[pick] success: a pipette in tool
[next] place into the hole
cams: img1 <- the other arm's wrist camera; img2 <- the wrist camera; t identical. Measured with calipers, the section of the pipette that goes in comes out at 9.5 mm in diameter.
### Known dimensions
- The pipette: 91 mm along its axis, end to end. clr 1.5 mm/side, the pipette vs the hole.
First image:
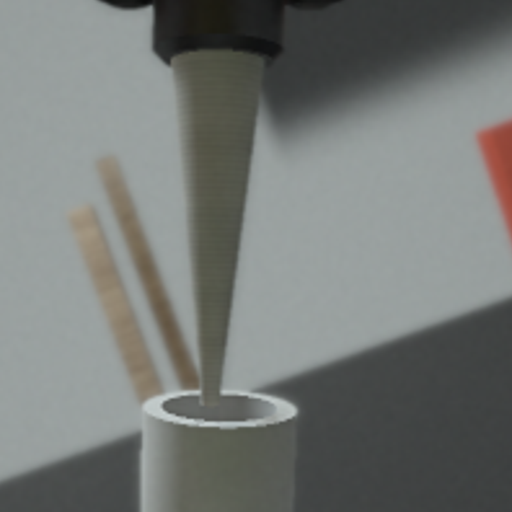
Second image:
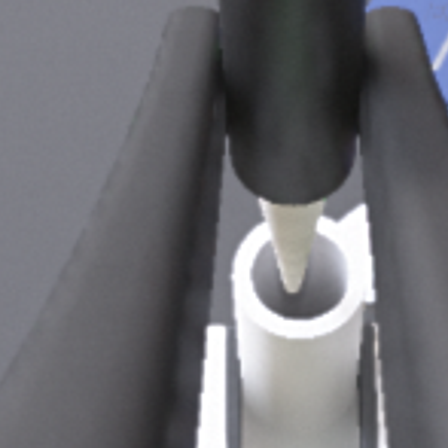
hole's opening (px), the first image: [219, 406]
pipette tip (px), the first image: [210, 404]
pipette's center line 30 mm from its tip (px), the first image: [216, 111]
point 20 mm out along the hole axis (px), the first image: [223, 218]
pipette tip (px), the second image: [292, 285]
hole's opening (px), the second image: [300, 274]
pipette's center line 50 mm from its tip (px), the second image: [292, 80]
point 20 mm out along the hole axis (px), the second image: [300, 203]
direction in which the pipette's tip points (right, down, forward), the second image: [0.00, 0.54, 0.84]
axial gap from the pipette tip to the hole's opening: 0.6 mm
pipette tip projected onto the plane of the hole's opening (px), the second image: [292, 287]
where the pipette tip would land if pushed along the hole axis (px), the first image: [209, 410]

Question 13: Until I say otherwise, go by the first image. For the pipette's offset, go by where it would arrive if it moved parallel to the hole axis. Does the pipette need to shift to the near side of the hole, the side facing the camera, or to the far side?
far

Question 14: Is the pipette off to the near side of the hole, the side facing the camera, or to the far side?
near

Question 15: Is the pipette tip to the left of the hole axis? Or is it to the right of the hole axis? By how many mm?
left, 1.0 mm

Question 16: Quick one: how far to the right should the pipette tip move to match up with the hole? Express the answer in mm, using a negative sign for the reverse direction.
1.0
